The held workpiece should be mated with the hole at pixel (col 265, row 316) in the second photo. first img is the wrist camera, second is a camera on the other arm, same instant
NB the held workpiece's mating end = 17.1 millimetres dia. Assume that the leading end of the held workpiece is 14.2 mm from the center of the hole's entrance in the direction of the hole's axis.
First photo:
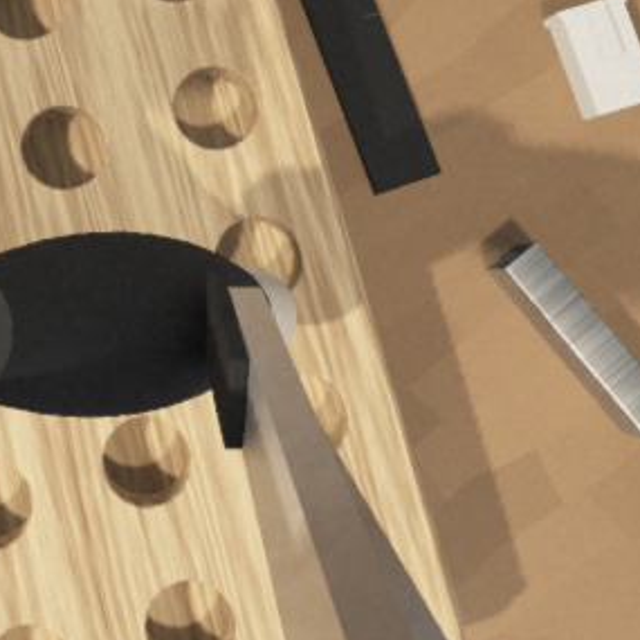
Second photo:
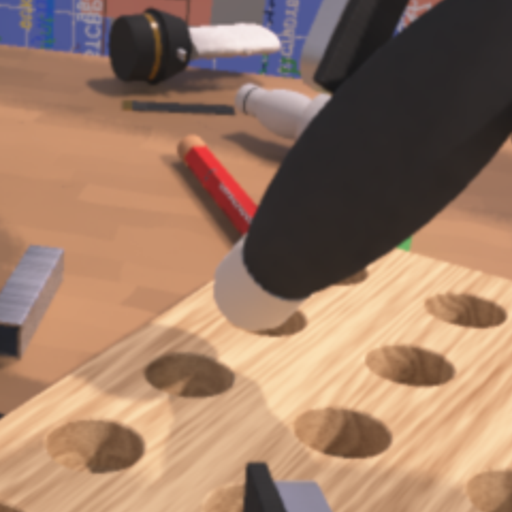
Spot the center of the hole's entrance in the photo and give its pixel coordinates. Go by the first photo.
(304, 418)

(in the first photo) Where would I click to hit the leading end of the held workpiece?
(261, 313)

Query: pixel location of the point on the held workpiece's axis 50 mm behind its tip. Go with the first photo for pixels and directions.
(121, 322)

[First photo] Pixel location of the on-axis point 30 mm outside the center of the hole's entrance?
(346, 441)

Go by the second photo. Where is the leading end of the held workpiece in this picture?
(242, 301)

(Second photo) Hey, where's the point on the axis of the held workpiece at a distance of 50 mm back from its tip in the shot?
(396, 143)

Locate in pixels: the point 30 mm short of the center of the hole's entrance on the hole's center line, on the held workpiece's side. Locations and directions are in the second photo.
(282, 189)

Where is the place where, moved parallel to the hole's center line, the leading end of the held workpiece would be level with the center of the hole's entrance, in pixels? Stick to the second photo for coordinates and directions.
(234, 363)

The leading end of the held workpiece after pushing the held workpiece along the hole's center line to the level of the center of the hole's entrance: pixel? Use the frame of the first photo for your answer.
(248, 312)

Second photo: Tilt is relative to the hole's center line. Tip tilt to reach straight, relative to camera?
23.8° toward the camera.

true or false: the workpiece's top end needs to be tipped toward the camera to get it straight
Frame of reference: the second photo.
false

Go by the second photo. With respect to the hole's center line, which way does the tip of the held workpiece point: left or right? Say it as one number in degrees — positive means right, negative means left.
-26.3

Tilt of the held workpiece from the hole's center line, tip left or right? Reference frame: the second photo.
left

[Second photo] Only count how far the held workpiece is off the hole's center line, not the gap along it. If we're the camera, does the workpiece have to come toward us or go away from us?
away from us

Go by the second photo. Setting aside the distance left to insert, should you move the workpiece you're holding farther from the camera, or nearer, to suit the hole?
Farther
